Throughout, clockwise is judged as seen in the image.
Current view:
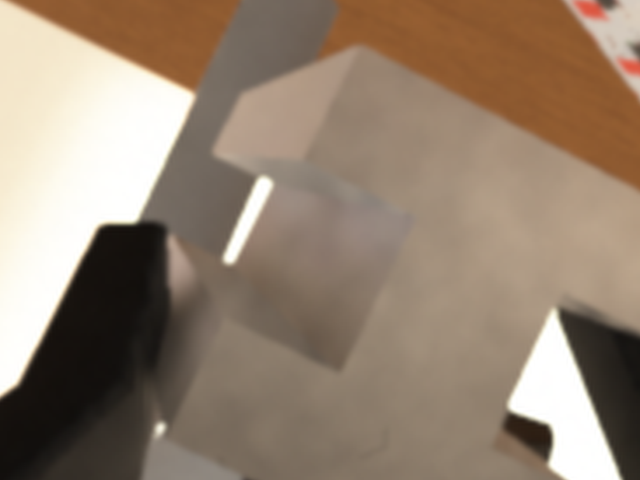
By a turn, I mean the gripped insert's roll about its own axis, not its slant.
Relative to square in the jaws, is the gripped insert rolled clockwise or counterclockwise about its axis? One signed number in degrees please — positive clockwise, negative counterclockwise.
27
